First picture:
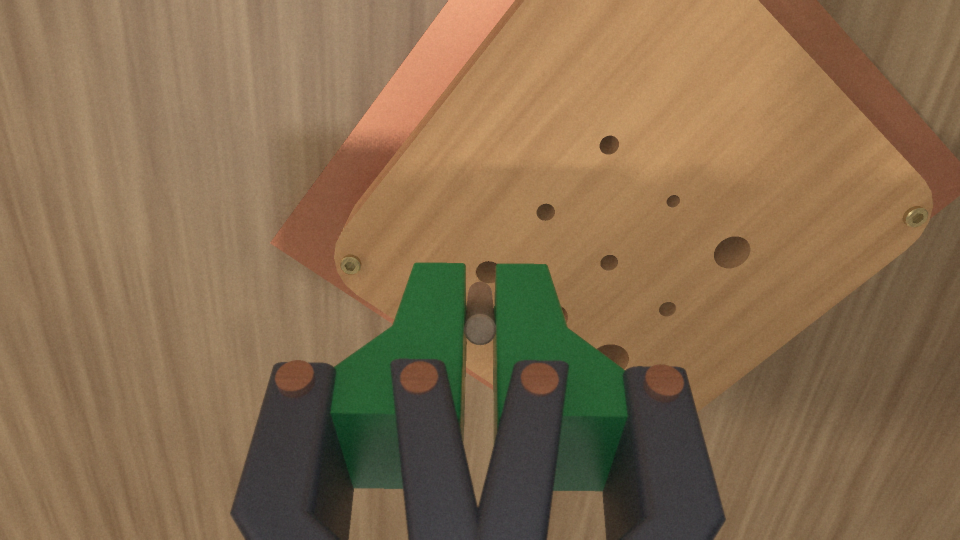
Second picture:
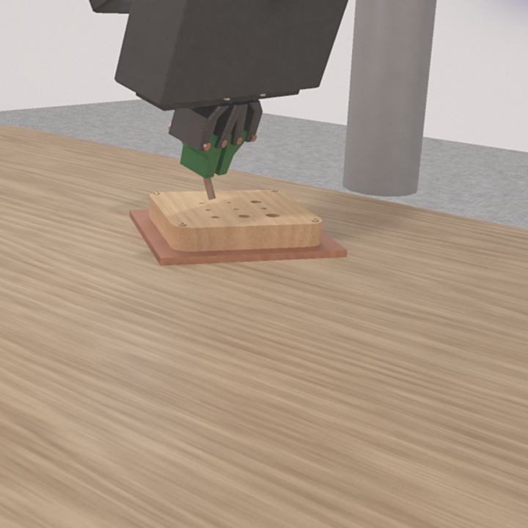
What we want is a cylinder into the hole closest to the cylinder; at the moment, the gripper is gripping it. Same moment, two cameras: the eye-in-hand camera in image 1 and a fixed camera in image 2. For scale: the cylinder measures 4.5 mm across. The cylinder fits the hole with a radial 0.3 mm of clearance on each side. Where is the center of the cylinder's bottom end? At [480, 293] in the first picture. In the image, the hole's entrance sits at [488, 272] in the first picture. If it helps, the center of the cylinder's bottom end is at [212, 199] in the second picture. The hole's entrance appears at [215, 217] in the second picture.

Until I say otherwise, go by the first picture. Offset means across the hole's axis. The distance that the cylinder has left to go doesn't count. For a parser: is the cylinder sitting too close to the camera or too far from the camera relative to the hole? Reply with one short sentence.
It is too close to the camera.

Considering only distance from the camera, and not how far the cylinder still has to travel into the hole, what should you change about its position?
Move it farther from the camera

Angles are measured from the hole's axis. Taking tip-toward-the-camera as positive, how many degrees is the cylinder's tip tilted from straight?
-21 degrees

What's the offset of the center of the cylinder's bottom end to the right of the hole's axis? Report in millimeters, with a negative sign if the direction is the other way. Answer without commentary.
-1.7
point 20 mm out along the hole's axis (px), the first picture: [489, 325]
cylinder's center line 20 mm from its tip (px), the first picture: [480, 314]
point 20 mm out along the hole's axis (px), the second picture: [216, 183]
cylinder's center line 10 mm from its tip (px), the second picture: [208, 182]
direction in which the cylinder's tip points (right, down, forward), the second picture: [0.25, 0.96, 0.09]
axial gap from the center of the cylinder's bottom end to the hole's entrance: 10.8 mm
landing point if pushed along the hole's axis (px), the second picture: [211, 217]
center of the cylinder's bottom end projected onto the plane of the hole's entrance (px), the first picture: [480, 266]

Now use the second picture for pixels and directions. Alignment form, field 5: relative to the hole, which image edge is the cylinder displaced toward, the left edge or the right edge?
Left edge
